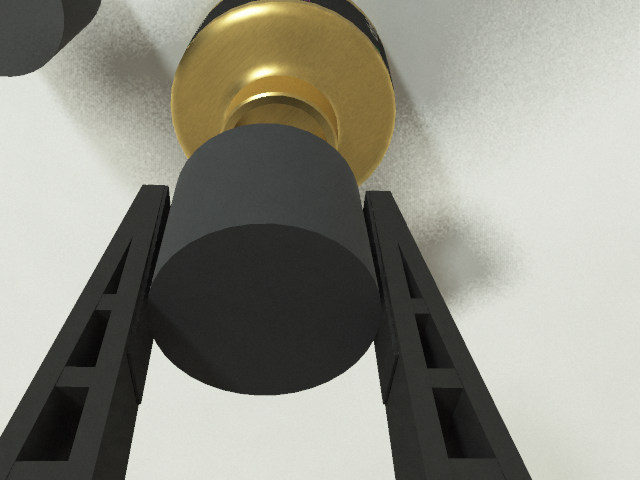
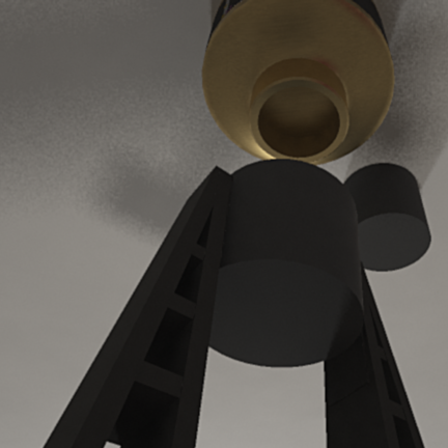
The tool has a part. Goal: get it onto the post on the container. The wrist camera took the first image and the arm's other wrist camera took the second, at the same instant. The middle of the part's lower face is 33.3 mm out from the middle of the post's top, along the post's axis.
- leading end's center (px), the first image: x=267, y=206
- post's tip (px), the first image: x=278, y=149
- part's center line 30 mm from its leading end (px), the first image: x=265, y=317
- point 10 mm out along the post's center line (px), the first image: x=275, y=170
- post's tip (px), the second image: x=299, y=124
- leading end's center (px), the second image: x=284, y=218
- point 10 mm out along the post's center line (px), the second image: x=299, y=146
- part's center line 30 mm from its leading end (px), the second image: x=275, y=319
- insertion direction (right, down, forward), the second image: [-0.03, -0.74, 0.67]
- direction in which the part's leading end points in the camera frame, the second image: [0.02, -0.70, 0.71]
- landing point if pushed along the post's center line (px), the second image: x=286, y=136
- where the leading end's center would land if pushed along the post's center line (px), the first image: x=279, y=129

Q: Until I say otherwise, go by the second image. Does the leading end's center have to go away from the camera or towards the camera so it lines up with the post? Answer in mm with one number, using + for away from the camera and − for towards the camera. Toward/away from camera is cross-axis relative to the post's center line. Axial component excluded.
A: -4.0

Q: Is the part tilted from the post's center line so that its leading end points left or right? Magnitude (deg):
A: right, 2.6°

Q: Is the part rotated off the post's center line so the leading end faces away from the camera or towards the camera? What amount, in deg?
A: away, 3.1°

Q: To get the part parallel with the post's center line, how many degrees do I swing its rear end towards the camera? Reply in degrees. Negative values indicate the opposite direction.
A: -3.1

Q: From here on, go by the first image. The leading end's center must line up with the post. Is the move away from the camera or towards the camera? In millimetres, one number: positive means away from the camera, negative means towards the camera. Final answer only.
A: 5.2

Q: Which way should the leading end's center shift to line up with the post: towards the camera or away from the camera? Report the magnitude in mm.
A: away, 5.2 mm
